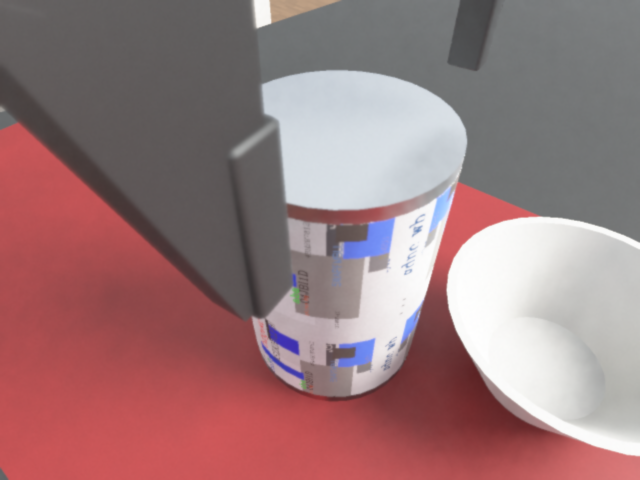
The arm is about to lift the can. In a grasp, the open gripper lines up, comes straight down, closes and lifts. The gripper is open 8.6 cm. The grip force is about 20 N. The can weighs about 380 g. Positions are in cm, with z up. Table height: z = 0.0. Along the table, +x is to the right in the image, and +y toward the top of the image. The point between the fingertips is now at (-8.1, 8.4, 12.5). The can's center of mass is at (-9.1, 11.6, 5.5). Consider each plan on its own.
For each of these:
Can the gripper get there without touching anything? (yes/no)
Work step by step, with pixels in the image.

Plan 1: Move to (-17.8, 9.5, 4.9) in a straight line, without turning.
Path of the gripper's tip: (392, 142) to (101, 305)
Height above the table: 12.5 cm to 4.9 cm
After 2.5 cm, a finger hits the can at (385, 101).
Answer: no

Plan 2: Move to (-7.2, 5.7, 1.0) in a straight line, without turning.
Path of the gripper's tip: (392, 142) to (388, 450)
Height above the table: 12.5 cm to 1.0 cm
After 1.6 cm, a finger hits the can at (463, 127).
Answer: no

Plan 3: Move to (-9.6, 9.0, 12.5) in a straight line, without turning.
Path of the gripper's tip: (392, 142) to (322, 128)
Height above the table: 12.5 cm to 12.5 cm
Nothing is in the way.
Answer: yes
